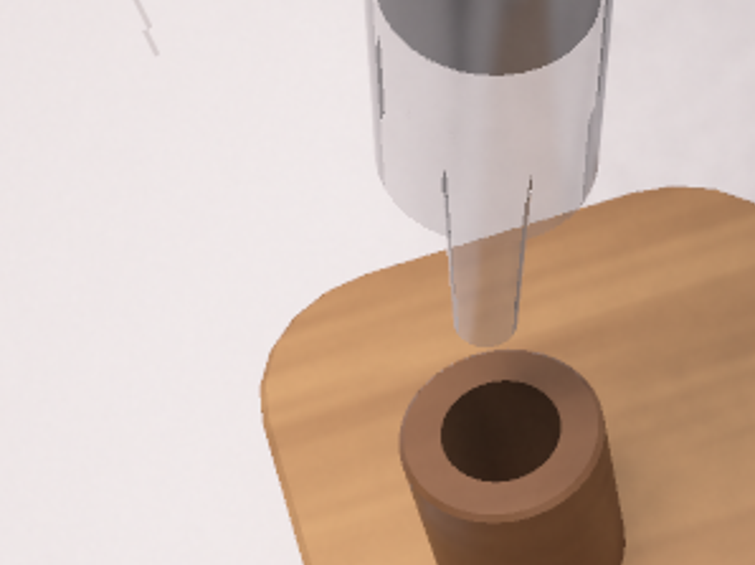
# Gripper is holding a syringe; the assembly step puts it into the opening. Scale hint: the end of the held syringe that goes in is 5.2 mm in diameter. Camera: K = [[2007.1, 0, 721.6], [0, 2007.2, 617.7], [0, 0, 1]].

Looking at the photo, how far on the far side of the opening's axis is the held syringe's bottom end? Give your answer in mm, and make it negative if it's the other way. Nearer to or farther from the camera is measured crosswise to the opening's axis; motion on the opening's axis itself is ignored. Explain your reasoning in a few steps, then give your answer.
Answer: Leading end at [485, 320], opening at [500, 430]
Gap along the axis ≈ 8.2 mm
Pushed straight in, it lands at [503, 392]
Its miss has a component of 36.3 px away from the camera
Scale that way ≈ 12.14 px/mm
Offset = 36.3 / 12.14 = 3.0 mm
Final answer: 3.0
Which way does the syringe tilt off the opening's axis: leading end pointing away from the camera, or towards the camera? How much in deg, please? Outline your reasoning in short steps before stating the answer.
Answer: If it were straight, the syringe would be seen about 38° from end-on
It's seen about 33° from end-on
Its tail end leans 38 - 33 = 5° towards the camera, so its leading end points away from the camera
Final answer: 5° away
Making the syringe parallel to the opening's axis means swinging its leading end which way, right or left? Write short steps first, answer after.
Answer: Leading end at [485, 320]
20 mm back along its center line: [487, 122]
If it were straight, that would be at [430, 104]
The difference has a component of 50.6 px right
At about 17.98 px/mm, that's 50.6 / 17.98 = 2.8 mm
Its tail end leans asin(2.8 / 20) = 8° that way, so its leading end points left
Final answer: Right
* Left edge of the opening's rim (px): [441, 445]
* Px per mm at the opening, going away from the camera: 12.3
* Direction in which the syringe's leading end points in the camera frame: [-0.11, 0.42, 0.90]
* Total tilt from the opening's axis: 10°
